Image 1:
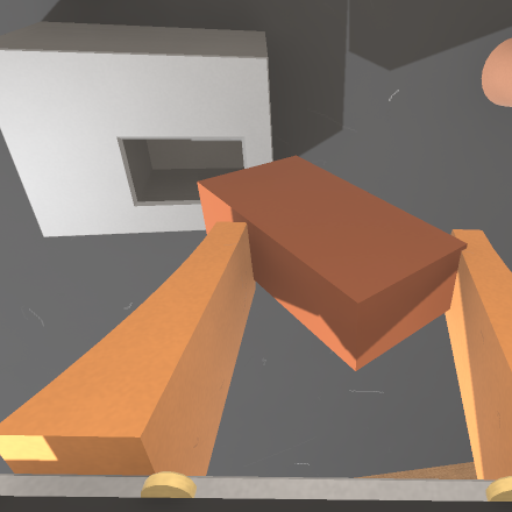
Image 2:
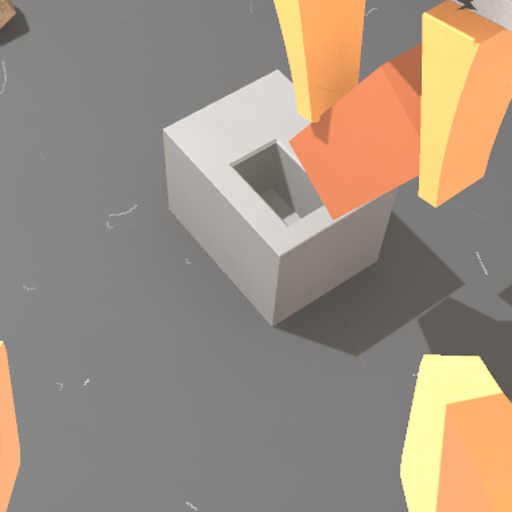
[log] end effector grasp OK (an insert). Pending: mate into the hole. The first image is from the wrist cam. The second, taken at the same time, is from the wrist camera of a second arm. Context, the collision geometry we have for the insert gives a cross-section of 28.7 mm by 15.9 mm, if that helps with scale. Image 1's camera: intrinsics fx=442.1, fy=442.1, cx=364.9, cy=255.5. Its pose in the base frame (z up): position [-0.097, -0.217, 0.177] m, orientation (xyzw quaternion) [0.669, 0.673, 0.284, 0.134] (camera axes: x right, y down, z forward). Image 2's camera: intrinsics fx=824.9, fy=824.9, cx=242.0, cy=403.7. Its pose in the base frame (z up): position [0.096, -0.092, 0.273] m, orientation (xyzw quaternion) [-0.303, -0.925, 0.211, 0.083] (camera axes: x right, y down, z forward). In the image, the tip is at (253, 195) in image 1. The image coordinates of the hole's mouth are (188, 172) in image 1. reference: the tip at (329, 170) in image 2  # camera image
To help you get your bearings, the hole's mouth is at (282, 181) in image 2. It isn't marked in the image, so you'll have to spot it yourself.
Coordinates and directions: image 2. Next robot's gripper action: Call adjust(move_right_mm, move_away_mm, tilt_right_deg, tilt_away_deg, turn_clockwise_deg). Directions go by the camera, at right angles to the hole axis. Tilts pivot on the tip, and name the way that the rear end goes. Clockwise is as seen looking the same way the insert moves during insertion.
adjust(-15.3, 12.1, -22, 22, 1)
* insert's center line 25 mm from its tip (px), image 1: (308, 232)
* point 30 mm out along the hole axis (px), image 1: (173, 221)
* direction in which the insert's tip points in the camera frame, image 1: [-0.67, -0.43, 0.60]
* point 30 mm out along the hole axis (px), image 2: (289, 117)
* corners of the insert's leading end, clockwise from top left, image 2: (288, 141), (325, 119), (369, 197), (333, 220)
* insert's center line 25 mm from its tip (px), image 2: (367, 145)
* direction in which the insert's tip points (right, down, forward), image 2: [-0.35, 0.03, 0.94]
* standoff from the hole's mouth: 21.6 mm
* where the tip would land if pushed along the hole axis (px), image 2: (322, 213)
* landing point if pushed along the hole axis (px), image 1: (253, 163)

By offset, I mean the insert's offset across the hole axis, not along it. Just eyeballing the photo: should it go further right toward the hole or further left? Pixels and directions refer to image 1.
It should go further left.
